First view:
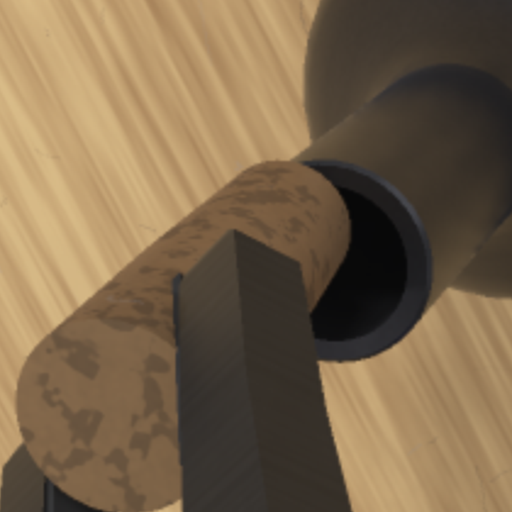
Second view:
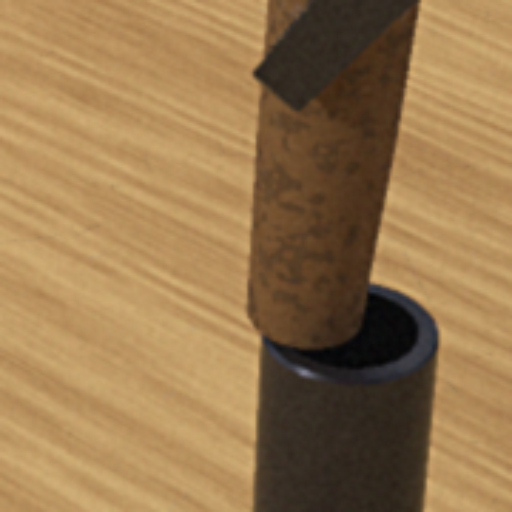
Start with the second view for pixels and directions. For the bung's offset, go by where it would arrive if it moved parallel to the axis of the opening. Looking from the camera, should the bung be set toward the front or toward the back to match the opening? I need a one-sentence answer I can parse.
It should be set toward the front.

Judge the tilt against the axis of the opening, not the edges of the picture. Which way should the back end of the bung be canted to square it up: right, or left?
It should be canted left.

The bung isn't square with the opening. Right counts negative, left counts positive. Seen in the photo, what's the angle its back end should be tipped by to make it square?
3°

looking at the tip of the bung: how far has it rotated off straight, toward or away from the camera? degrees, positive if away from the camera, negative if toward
+2°

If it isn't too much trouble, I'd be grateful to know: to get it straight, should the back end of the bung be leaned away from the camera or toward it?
Away

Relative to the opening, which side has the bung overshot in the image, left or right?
Left
